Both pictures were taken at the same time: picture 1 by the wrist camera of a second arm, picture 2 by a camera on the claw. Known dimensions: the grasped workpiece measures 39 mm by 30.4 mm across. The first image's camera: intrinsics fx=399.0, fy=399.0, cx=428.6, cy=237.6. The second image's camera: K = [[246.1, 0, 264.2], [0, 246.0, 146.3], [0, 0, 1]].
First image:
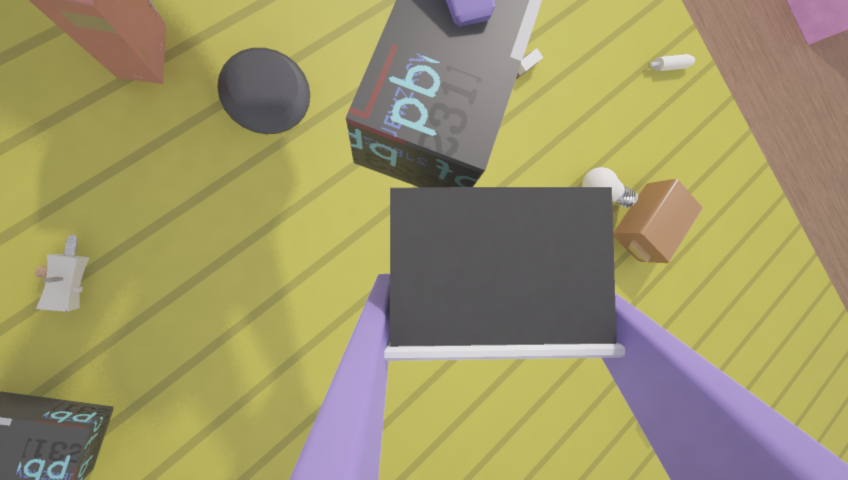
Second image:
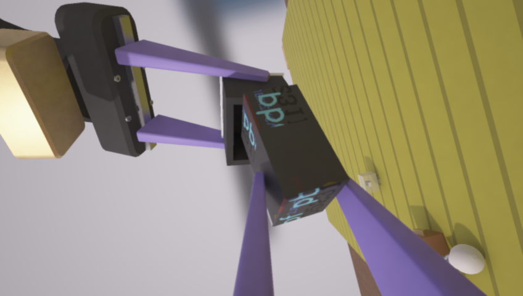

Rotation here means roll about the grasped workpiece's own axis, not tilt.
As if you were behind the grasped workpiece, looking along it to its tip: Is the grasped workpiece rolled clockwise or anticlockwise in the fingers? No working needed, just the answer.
Clockwise
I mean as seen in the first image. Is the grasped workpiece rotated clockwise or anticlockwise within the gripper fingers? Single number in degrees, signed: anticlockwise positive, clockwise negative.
6
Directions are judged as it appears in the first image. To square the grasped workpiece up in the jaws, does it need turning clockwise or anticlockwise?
Clockwise
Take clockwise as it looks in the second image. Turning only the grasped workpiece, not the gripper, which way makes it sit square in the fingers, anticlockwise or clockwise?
Anticlockwise
